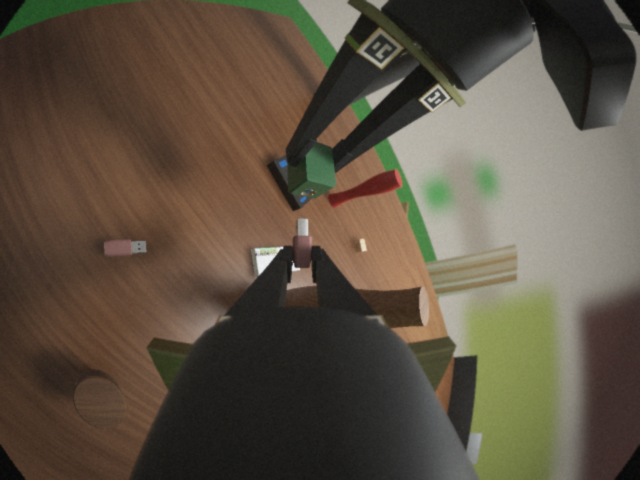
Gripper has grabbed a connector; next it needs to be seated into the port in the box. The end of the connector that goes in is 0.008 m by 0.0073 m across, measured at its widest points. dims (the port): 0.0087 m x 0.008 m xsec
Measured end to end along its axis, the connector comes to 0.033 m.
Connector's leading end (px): [301, 219]
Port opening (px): [309, 192]
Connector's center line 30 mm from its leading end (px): [301, 263]
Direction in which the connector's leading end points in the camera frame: [-0.01, -0.99, 0.16]

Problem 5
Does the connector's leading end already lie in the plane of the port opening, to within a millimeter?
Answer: No
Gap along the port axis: 18.6 mm
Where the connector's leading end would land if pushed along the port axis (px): [300, 195]
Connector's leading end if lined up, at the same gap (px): [310, 217]

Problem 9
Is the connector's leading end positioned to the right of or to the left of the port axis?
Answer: Left

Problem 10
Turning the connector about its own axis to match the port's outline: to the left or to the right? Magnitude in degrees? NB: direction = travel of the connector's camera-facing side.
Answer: Hard to tell from this view: somewhere between 11° left and 30° right. A closer look or another angle would help.

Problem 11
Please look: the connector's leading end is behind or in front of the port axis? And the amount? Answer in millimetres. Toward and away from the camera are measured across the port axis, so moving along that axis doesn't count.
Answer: Behind, 3.2 mm

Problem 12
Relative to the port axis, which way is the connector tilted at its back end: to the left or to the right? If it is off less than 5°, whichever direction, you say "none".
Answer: none
